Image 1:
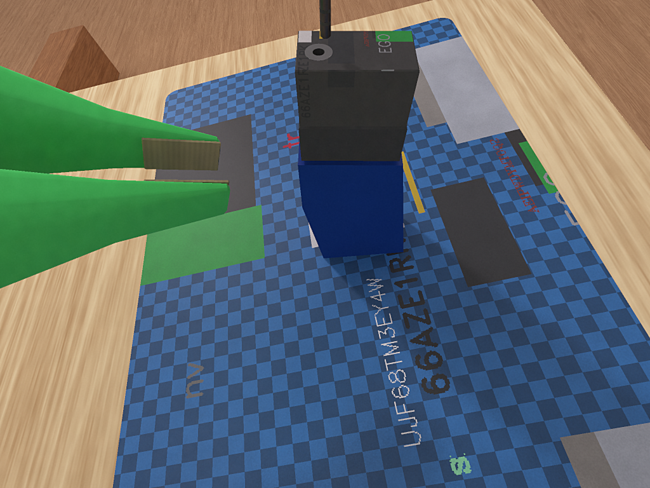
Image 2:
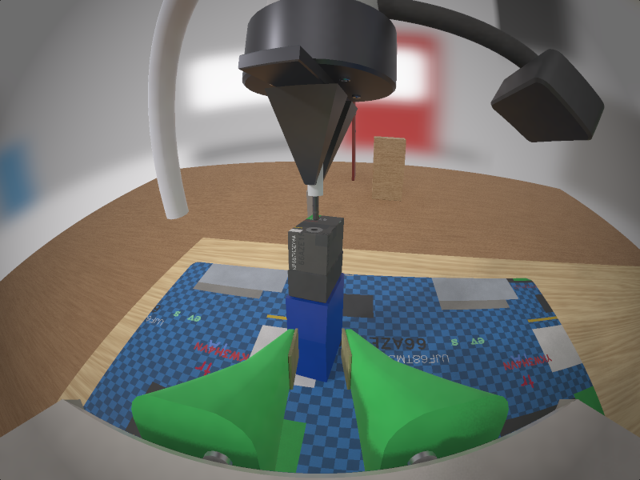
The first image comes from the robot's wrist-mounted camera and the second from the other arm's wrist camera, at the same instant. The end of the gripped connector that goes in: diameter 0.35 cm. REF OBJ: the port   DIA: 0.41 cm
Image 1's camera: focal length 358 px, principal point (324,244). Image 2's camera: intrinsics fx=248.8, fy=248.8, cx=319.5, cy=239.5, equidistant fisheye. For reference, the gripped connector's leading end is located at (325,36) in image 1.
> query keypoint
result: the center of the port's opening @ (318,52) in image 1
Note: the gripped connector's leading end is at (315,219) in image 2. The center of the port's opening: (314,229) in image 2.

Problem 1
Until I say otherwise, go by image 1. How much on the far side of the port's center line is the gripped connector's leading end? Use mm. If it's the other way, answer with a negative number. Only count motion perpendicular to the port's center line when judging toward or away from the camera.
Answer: -0.1
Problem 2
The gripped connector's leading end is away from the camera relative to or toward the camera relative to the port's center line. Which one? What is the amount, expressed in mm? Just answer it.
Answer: toward, 0.1 mm
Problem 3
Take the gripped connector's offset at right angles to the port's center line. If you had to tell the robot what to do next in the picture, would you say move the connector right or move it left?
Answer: I'd say move it left.
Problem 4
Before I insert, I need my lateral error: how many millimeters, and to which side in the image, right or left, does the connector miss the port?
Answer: 2.4 mm, right
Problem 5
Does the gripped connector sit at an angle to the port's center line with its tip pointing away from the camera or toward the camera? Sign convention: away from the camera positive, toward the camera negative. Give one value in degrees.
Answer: -2
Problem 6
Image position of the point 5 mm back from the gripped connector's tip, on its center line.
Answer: (325,20)
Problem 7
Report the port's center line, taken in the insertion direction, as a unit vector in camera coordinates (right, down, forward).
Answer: [0.01, 0.50, 0.87]
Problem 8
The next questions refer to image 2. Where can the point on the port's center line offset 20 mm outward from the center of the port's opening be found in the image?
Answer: (314,194)
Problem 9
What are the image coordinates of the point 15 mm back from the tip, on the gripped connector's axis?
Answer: (315,193)
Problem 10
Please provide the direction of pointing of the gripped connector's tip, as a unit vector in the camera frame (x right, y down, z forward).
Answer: [0.01, 0.94, 0.34]
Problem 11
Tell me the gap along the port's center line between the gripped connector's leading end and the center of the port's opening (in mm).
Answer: 5.1 mm
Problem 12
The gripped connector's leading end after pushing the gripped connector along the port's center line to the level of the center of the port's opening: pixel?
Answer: (315,228)
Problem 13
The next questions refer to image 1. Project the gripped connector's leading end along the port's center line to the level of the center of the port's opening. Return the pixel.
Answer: (325,52)
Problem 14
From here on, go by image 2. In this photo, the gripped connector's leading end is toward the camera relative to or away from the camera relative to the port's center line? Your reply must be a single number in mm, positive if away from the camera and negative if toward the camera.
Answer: 2.3
